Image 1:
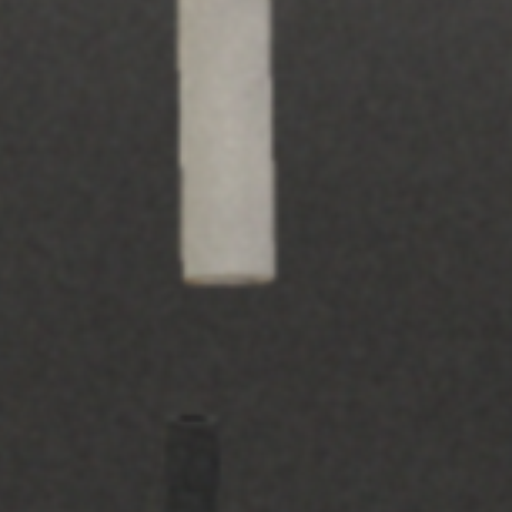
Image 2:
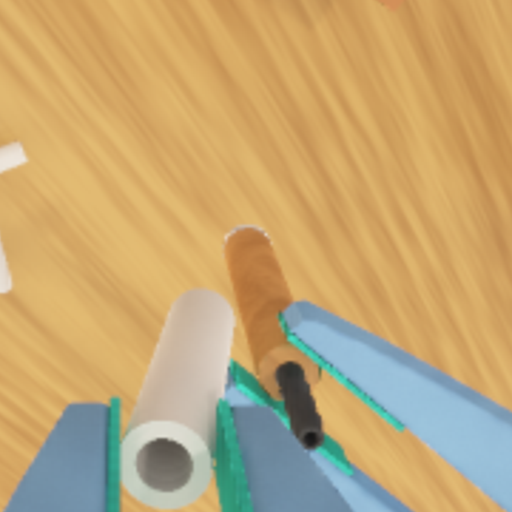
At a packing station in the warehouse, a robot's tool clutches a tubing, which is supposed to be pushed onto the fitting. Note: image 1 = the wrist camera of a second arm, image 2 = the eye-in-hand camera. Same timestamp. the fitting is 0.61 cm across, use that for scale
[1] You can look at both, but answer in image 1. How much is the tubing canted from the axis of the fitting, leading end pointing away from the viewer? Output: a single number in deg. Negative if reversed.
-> -11

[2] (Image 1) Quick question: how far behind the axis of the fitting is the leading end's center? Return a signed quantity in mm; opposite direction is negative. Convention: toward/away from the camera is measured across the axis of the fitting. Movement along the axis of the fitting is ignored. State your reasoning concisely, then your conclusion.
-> Image 1: leading end at [228, 280], fitting at [192, 418]
Image 2: leading end at [201, 319], fitting at [311, 439]
Let g be the gap along the axis, d the offset away from image 1's camera, and s the offset to the right in image 1
s ≈ 3.4 mm
In image 1 it looks 16.5 mm out along the axis: 0.98 g + 0.2 d = 16.5
In image 2 it looks -23.1 mm out along the axis: 0.54 g - 0.77 d - 0.33 s = -23.1
Solving: g = 9.6 mm, d = 35.3 mm
Answer: +35.3

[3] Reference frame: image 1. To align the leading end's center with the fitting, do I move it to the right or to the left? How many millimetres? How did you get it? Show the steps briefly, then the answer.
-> Leading end at [228, 280], fitting at [192, 418]
Gap along the axis ≈ 9.5 mm
Pushed straight on, it lands at [227, 359]
Its miss has a component of 32.6 px to the right
Scale that way ≈ 9.47 px/mm
Offset = 32.6 / 9.47 = 3.4 mm
Answer: 3.4 mm left

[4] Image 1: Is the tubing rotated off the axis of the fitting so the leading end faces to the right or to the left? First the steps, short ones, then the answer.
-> Leading end at [228, 280]
30 mm back along its center line: [224, 31]
If it were straight, that would be at [234, 21]
The difference has a component of 9.8 px to the left
At about 8.52 px/mm, that's 9.8 / 8.52 = 1.2 mm
Its back end leans asin(1.2 / 30) = 2° that way, so its leading end points to the right
Answer: right
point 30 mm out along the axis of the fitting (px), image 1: [198, 82]
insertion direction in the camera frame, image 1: [-0.01, 0.99, 0.15]
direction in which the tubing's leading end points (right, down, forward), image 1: [0.02, 1.00, -0.04]
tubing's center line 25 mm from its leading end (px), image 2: [187, 375]
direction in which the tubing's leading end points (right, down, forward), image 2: [0.16, -0.22, 0.96]
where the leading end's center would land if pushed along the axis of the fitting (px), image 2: [197, 296]

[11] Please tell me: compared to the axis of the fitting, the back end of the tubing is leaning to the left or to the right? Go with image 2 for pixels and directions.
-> left

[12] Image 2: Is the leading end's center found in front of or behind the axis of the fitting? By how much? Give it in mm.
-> 32.8 mm in front

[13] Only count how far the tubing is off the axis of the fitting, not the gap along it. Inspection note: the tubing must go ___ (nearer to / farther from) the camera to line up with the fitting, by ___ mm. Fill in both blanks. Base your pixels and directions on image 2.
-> Farther from, 32.8 mm
